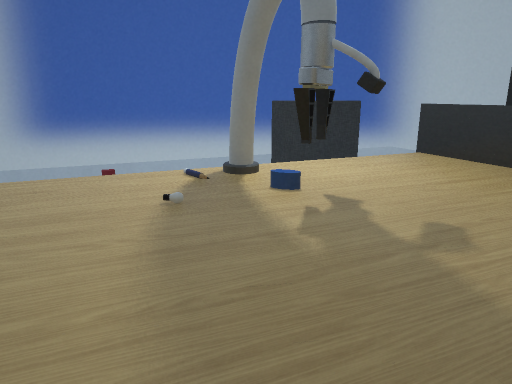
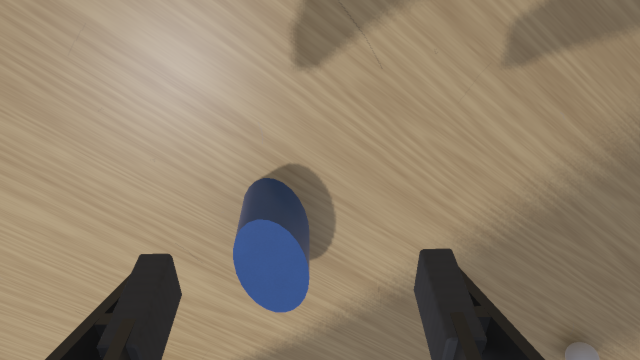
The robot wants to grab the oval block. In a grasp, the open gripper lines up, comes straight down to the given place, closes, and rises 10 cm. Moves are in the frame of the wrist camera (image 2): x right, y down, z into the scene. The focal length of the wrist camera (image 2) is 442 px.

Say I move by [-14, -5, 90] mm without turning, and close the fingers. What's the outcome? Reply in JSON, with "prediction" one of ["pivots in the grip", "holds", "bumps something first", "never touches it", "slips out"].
{"prediction": "holds"}

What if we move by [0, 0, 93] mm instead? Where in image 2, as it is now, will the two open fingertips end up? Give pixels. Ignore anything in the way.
[238, 234] and [375, 232]

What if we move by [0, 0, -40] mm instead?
[110, 319] and [461, 312]

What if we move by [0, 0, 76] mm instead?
[231, 239] and [380, 236]

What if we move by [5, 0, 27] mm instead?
[217, 258] and [413, 254]

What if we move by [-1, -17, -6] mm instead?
[165, 215] and [415, 210]

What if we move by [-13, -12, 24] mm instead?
[163, 223] and [363, 220]

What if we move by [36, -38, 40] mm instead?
[307, 149] and [488, 147]

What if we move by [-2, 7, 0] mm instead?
[171, 297] and [410, 293]
